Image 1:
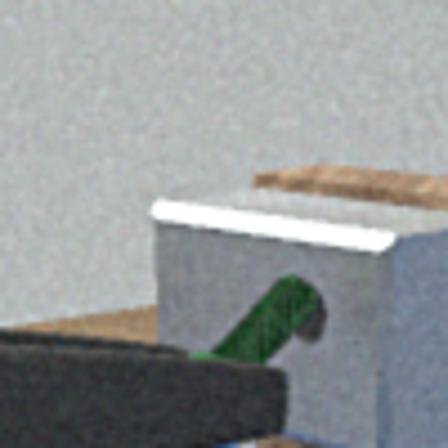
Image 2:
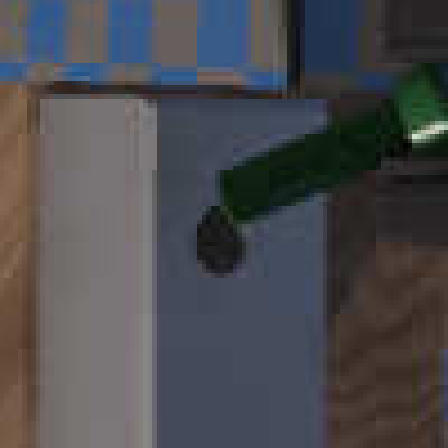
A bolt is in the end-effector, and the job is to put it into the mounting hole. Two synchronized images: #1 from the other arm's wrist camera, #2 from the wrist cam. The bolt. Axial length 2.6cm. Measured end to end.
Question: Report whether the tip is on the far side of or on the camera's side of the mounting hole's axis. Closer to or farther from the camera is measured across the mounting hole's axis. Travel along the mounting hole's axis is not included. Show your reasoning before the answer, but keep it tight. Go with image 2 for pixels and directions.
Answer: Image 2: tip at (231, 198), mounting hole at (222, 239)
Image 1: tip at (296, 296), mounting hole at (307, 314)
Let g be the gap along the axis, d the offset away from image 2's camera, and s the offset downward in image 2
s ≈ -4.2 mm
In image 2 it looks 0.7 mm out along the axis: 0.65 g + 0.76 d + 0.01 s = 0.7
In image 1 it looks -2.3 mm across the axis (down is positive): 0.96 d - 0.27 s = -2.3
Solving: g = 5.3 mm, d = -3.6 mm
So: camera's side

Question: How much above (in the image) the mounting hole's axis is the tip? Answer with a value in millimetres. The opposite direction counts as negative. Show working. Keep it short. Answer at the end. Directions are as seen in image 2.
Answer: Tip at (231, 198), mounting hole at (222, 239)
Gap along the axis ≈ 5.2 mm
Pushed straight in, it lands at (198, 197)
Its miss has a component of 41.1 px up in the image
Scale that way ≈ 9.68 px/mm
Offset = 41.1 / 9.68 = 4.2 mm
So: 4.2

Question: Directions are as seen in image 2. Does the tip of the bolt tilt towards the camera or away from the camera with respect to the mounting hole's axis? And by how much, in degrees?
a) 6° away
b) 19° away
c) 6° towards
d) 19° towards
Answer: d
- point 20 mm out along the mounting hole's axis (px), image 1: (175, 336)
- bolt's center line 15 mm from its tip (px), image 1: (237, 359)
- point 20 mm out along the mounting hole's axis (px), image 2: (359, 250)
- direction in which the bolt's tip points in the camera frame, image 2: [-0.78, 0.37, 0.50]
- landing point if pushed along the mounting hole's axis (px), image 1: (330, 290)

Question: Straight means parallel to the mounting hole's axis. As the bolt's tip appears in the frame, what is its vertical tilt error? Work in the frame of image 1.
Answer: Tip tilted up

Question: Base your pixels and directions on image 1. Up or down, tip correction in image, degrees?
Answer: Down 23°

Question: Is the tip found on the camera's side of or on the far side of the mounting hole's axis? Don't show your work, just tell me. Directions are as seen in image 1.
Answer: camera's side

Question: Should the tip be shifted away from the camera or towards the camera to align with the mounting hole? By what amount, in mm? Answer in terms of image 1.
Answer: away, 5.0 mm
